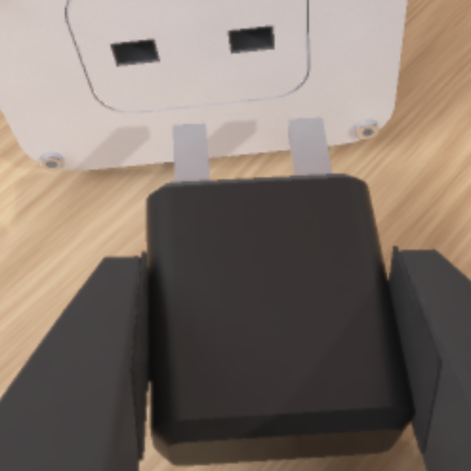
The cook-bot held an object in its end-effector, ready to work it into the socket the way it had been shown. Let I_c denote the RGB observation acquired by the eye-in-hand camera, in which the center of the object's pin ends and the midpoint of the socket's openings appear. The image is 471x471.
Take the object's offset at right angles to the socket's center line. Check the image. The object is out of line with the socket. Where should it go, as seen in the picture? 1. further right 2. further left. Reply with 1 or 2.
2
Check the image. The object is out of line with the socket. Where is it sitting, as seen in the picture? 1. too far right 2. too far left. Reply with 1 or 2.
1
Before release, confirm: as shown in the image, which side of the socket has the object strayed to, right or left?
Right
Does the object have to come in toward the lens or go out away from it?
in
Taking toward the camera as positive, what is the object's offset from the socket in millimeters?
-11 mm
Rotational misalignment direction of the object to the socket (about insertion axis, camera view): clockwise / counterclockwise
clockwise
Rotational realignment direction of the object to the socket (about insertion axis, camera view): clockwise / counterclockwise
counterclockwise
